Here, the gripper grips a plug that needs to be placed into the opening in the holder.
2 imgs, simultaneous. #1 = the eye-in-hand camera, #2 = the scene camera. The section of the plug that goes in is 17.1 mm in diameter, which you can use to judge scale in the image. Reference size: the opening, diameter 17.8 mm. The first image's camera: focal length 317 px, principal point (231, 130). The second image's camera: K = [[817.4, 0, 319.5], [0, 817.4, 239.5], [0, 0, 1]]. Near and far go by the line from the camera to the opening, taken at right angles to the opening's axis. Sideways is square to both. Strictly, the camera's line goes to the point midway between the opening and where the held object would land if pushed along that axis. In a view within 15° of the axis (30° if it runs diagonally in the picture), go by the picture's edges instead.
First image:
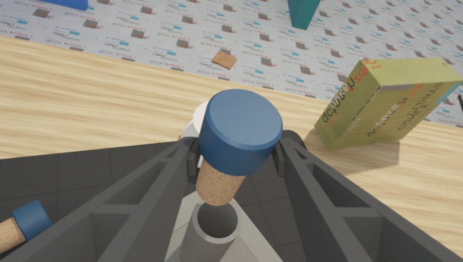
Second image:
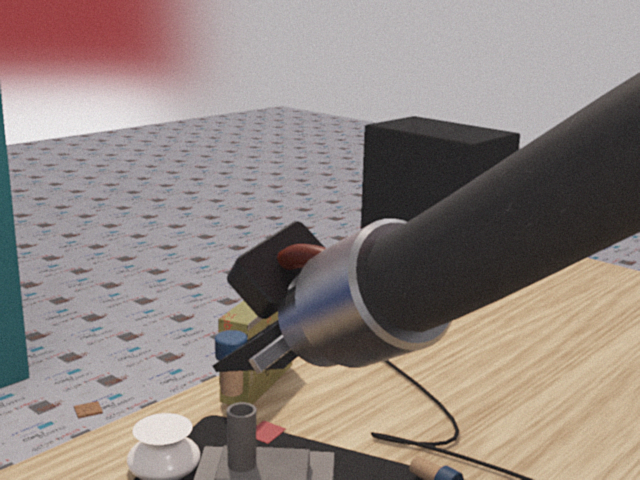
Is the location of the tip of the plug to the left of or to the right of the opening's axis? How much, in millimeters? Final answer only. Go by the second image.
7.1 mm left

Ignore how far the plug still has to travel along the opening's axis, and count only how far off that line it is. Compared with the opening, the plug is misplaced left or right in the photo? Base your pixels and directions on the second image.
Left

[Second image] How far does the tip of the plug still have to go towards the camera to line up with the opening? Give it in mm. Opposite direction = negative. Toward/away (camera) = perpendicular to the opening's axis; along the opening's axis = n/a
1.5

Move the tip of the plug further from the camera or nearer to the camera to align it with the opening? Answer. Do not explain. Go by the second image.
nearer

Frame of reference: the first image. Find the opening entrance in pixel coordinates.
(217, 217)

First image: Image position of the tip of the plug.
(215, 187)

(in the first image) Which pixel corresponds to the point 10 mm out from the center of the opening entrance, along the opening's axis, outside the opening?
(222, 207)

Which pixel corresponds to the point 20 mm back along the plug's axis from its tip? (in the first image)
(227, 160)

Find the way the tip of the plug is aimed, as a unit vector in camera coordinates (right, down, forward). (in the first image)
[-0.24, 0.61, 0.75]

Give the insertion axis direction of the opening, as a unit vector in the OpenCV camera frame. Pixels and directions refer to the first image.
[-0.24, 0.61, 0.75]

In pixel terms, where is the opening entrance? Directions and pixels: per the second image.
(241, 409)

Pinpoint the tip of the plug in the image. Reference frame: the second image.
(231, 391)

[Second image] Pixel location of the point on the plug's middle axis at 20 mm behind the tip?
(231, 366)

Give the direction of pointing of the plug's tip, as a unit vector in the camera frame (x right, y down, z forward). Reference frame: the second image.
[-0.02, 0.95, 0.31]

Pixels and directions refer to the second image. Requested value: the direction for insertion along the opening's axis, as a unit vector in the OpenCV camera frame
[-0.02, 0.95, 0.31]

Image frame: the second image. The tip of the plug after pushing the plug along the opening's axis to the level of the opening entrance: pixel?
(232, 409)

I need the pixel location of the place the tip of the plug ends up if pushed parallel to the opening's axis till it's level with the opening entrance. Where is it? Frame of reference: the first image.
(208, 203)
